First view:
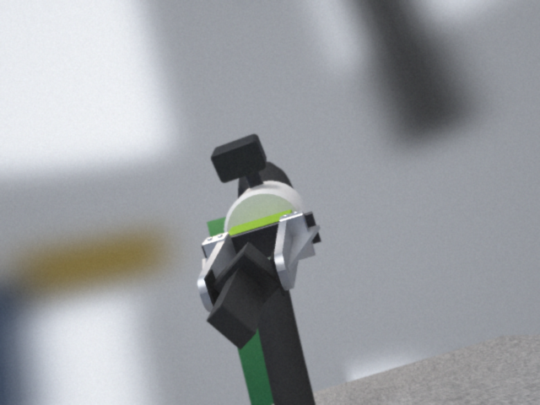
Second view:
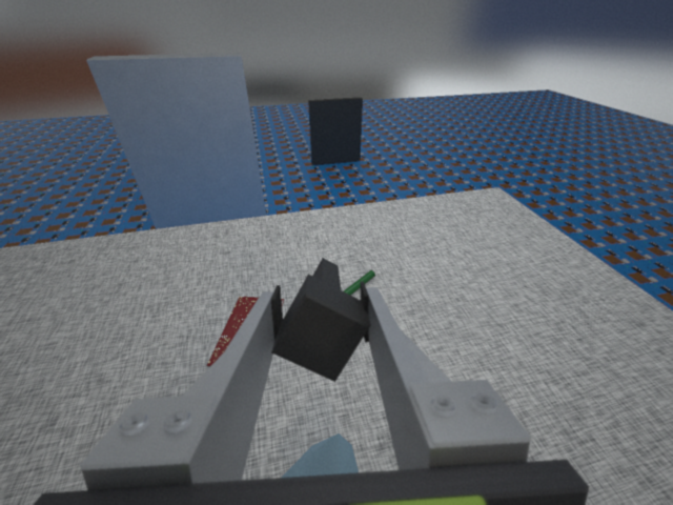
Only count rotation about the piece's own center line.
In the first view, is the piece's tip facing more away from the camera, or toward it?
Toward
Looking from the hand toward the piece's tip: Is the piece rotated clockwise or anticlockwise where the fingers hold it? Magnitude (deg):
31° clockwise
